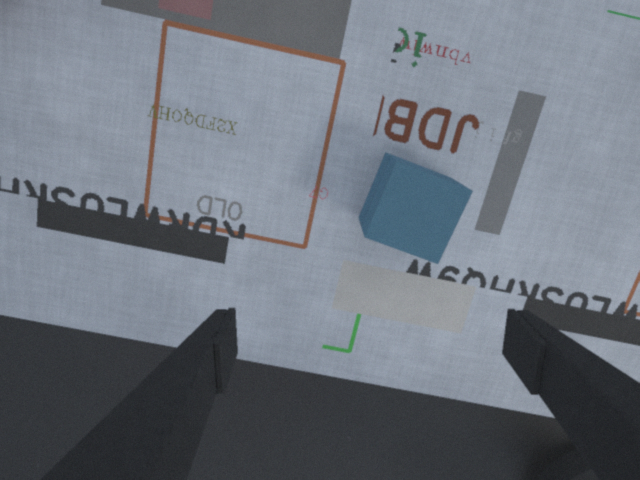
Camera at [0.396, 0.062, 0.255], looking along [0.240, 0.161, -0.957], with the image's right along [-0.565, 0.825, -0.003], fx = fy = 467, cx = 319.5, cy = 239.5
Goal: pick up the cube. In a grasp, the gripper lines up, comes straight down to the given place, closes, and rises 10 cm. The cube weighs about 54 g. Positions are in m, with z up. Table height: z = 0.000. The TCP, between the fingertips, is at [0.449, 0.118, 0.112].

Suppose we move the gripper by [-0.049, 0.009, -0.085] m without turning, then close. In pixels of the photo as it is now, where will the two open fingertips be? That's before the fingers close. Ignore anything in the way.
[333, 183] and [518, 183]

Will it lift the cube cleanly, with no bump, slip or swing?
Yes.

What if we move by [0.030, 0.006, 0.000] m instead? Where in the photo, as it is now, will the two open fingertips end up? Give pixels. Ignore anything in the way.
[207, 401] and [461, 402]

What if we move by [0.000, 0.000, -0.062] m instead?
[259, 267] and [454, 268]

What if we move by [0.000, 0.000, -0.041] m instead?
[253, 284] and [467, 284]
